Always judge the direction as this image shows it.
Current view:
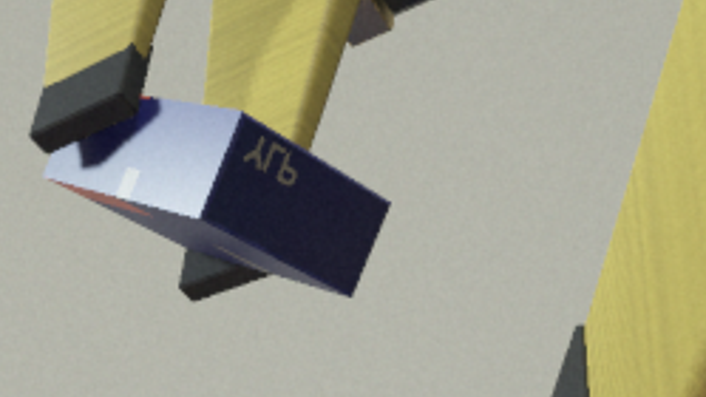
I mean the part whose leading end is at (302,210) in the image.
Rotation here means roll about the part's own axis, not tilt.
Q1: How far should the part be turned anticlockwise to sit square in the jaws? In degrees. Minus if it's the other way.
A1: -17
